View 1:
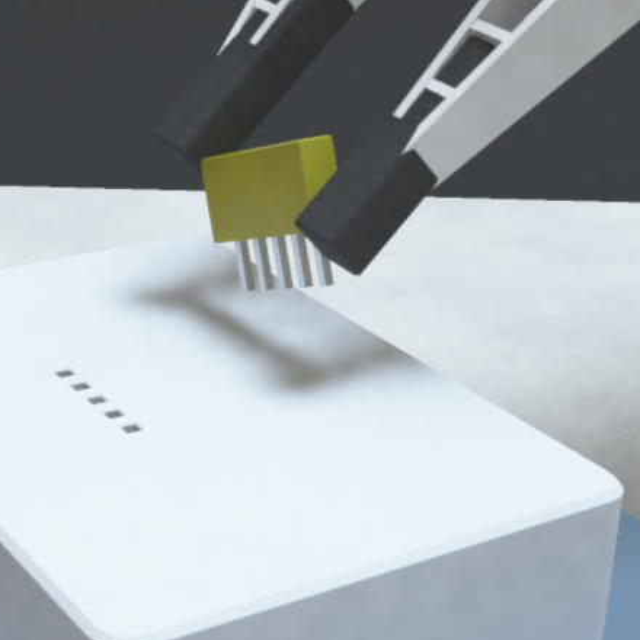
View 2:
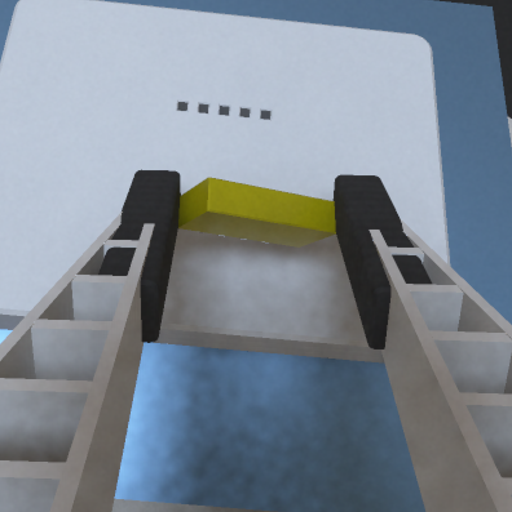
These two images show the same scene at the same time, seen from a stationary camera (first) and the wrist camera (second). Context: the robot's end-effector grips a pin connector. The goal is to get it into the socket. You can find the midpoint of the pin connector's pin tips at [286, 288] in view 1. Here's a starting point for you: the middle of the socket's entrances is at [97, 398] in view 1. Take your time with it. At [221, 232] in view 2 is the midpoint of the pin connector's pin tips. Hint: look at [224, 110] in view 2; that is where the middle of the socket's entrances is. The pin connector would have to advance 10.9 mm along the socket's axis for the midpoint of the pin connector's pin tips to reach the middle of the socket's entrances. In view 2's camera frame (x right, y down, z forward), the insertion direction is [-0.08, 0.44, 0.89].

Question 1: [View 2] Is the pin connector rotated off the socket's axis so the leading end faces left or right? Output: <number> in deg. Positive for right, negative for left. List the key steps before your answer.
Leading end at [221, 232]
20 mm back along its center line: [270, 208]
If it were straight, that would be at [230, 202]
The difference has a component of 41.5 px right
At about 5.62 px/mm, that's 41.5 / 5.62 = 7.4 mm
Its back end leans asin(7.4 / 20) = 22° that way, so its leading end points left
Final answer: -22

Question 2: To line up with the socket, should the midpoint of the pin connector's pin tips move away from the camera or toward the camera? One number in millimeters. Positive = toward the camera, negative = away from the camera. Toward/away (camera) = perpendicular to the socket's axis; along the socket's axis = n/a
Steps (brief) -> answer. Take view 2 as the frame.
View 2: leading end at [221, 232], socket at [224, 110]
View 1: leading end at [286, 288], socket at [97, 398]
Let g be the gap along the axis, d the offset away from view 2's camera, and s the offset to the right in view 2
s ≈ 5.4 mm
In view 2 it looks -24.7 mm out along the axis: 0.45 g + 0.89 d - 0.03 s = -24.7
In view 1 it looks 17.1 mm out along the axis: 0.9 g - 0.16 d + 0.41 s = 17.1
Solving: g = 10.7 mm, d = -33.0 mm
Final answer: -33.0

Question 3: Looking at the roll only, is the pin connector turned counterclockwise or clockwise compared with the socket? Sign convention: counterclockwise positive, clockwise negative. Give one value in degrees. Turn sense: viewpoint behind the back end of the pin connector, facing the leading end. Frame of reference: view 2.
3
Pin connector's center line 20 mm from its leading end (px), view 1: [264, 159]
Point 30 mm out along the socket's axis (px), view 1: [99, 204]
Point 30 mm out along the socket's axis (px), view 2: [236, 44]
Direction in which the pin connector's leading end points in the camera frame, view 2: [-0.44, 0.37, 0.82]
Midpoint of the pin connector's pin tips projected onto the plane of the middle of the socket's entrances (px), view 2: [217, 245]
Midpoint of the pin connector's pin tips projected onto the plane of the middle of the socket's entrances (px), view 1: [282, 353]

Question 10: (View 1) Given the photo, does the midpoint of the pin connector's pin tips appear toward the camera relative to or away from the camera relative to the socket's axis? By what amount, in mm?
Away, 18.6 mm

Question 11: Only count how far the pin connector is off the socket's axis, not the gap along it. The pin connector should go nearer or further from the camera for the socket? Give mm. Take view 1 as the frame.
Nearer, 18.6 mm.
